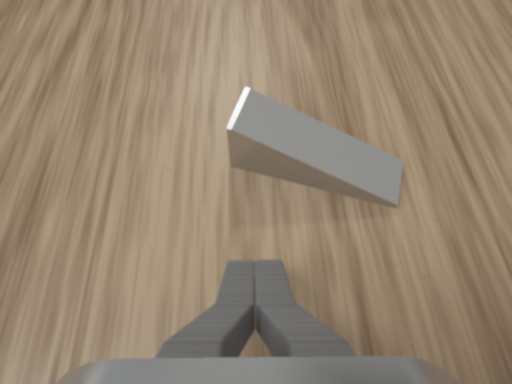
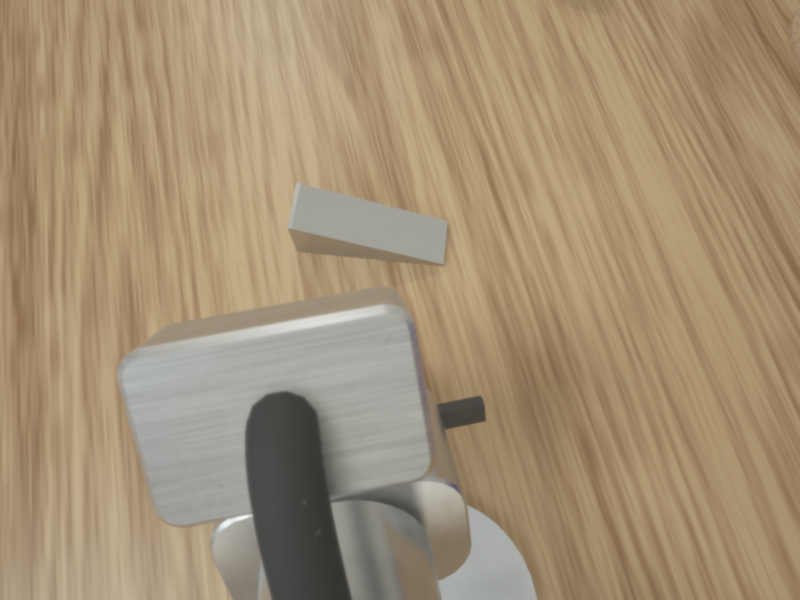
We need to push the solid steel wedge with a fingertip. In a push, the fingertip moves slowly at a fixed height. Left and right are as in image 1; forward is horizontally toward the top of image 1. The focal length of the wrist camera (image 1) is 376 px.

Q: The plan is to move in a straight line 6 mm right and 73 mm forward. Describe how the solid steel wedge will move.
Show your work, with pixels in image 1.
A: The push goes from (254, 272) to (267, 120).
In image 1, it goes mostly up.
The center of mass is at (296, 148). Projected to the push's height, it's at (297, 141).
The push's line passes left of the center of mass.
Pushing up, left of the center of mass, turns it clockwise.
Answer: It slides, and turns clockwise by about 30° (seen from above).

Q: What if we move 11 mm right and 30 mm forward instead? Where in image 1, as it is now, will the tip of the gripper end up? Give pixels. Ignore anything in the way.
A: (282, 200)

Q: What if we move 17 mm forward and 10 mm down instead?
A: (255, 241)

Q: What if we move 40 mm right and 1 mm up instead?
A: (367, 271)
